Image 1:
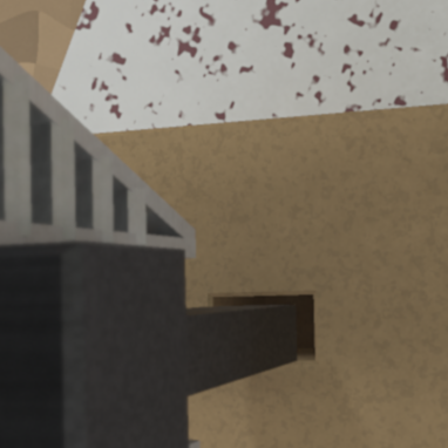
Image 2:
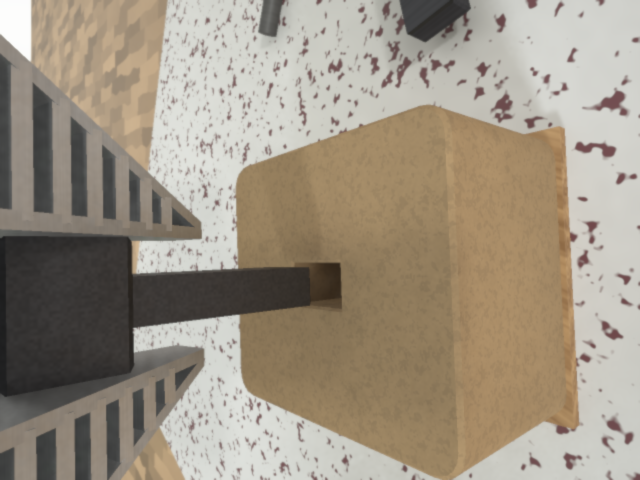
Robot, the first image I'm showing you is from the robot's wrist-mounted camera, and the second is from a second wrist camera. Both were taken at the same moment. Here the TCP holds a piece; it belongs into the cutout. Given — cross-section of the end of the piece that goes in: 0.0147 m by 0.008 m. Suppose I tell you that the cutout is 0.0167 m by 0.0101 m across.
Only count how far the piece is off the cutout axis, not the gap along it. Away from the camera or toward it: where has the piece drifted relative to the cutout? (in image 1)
Toward it
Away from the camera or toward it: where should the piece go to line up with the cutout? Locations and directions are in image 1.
Away from it
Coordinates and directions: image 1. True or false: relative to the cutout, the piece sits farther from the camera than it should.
False
